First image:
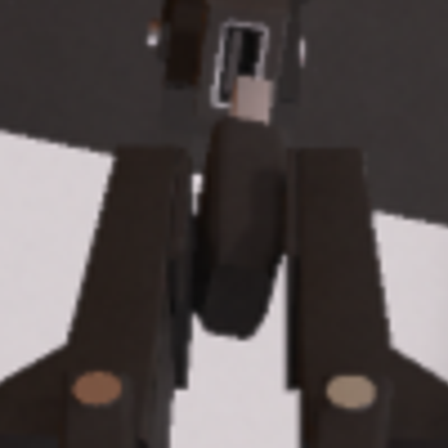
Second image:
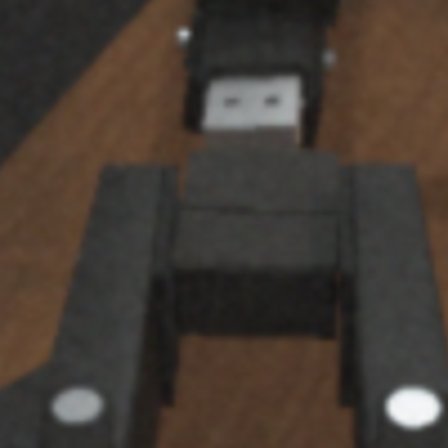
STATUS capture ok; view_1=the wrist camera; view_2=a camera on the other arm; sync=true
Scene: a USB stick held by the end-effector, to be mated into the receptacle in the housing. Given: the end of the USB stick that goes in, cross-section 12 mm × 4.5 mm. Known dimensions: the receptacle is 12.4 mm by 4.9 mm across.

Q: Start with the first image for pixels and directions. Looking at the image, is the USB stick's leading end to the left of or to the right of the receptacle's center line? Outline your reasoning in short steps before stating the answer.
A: Tip at (245, 114), receptacle at (239, 66)
Gap along the axis ≈ 8.4 mm
Pushed straight in, it lands at (246, 81)
Its miss has a component of 7.9 px to the right
Scale that way ≈ 7.42 px/mm
Offset = 7.9 / 7.42 = 1.1 mm
Final answer: Right
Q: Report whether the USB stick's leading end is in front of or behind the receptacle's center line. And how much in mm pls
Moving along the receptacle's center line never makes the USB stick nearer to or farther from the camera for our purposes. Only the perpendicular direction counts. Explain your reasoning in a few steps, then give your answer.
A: The first image: tip at (245, 114), receptacle at (239, 66)
The second image: tip at (251, 139), receptacle at (265, 184)
Let g be the gap along the axis, d the offset away from the first image's camera, and s the offset to the right in the first image
s ≈ 1.1 mm
In the first image it looks 6.3 mm out along the axis: 0.52 g + 0.86 d = 6.3
In the second image it looks -2.3 mm across the axis (right is positive): -1.0 d = -2.3
Solving: g = 8.3 mm, d = 2.3 mm
Final answer: Behind, 2.3 mm
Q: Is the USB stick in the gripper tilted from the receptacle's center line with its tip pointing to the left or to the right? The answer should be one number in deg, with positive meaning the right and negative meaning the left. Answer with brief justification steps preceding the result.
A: Tip at (245, 114)
30 mm back along its center line: (237, 254)
If it were straight, that would be at (238, 254)
The difference has a component of 0.5 px to the left
At about 8.58 px/mm, that's 0.5 / 8.58 = 0.1 mm
Its rear end leans asin(0.1 / 30) = 0° that way
Final answer: 0
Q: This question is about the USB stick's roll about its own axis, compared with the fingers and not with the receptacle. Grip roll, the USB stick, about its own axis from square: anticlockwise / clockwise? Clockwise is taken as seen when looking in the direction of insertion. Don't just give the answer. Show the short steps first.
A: Across its tip, its midline runs from (228, 111) to (262, 118)
Square in the fingers, that would run from (228, 114) to (262, 115)
So it's rolled about 12° clockwise
Final answer: Clockwise
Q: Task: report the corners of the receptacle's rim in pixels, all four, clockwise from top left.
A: (227, 24), (264, 29), (251, 107), (216, 102)
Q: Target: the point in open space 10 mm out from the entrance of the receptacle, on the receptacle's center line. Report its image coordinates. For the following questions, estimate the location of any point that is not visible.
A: (237, 106)
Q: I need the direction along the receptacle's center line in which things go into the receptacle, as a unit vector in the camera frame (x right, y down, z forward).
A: [-0.01, -0.55, 0.83]
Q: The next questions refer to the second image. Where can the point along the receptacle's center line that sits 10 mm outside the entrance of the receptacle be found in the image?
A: (269, 141)
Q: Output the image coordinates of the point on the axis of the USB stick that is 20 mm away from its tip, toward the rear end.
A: (259, 61)
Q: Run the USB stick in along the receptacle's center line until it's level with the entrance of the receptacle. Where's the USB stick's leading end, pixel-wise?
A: (247, 176)
